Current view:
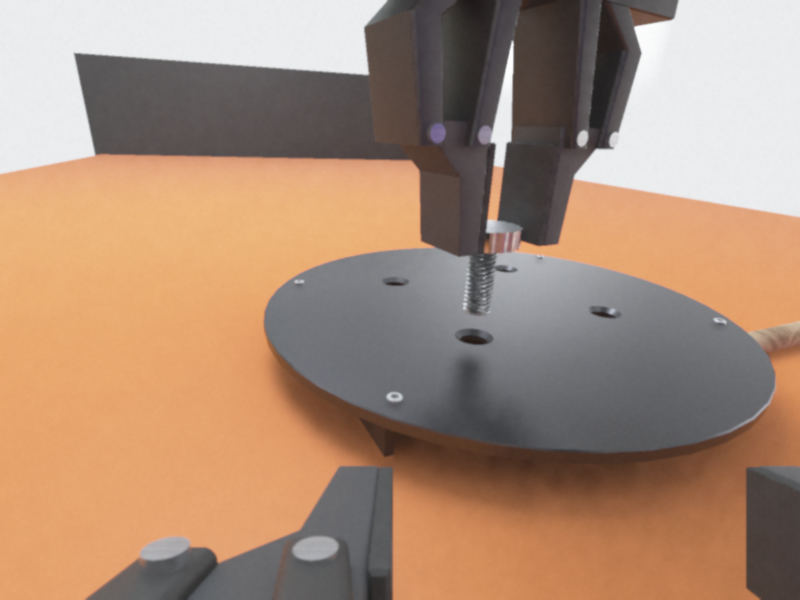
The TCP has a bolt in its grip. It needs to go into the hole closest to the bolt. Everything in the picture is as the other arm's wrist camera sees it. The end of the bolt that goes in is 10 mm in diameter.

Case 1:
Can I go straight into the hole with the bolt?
Yes. It's lined up and straight, so guide it straight in.
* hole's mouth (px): (473, 336)
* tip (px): (476, 310)
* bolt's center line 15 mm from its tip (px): (480, 271)
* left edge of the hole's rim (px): (459, 334)
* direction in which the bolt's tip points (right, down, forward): [-0.04, 0.93, 0.38]
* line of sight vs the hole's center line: 65 degrees
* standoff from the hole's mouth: 10.2 mm
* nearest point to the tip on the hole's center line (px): (476, 311)
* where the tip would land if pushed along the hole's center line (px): (473, 336)
